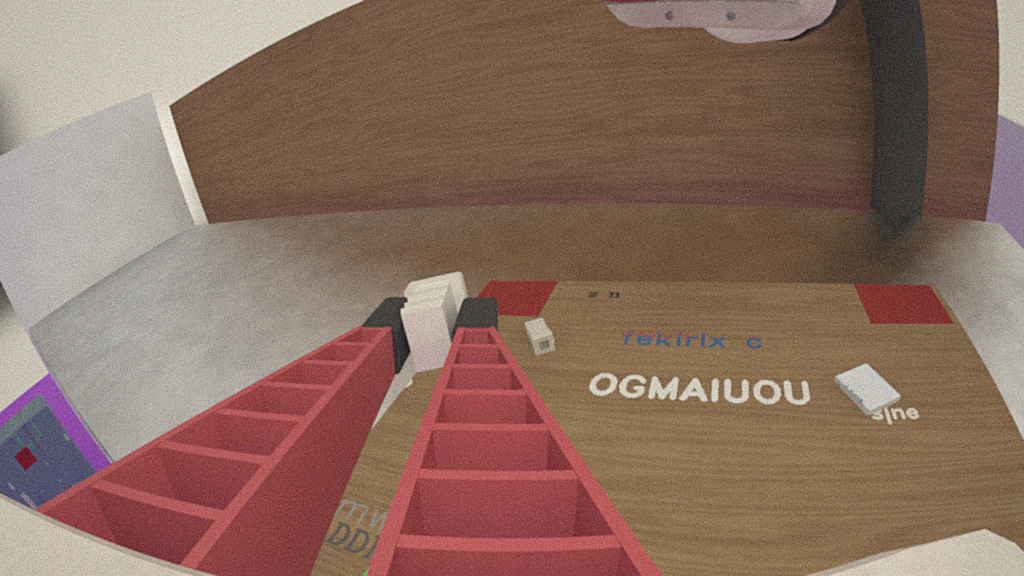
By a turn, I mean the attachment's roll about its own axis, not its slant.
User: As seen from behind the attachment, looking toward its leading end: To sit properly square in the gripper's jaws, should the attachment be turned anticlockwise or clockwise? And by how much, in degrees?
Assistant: 11.7 deg clockwise

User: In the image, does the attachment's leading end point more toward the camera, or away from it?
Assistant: Away

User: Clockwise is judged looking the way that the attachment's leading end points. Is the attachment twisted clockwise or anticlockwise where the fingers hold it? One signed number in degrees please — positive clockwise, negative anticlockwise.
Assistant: -11.7

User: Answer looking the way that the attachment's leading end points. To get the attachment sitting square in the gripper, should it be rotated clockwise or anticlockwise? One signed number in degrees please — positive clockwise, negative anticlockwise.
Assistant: 11.7

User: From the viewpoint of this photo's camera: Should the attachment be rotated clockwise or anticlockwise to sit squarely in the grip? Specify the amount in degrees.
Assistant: 11.7 deg clockwise
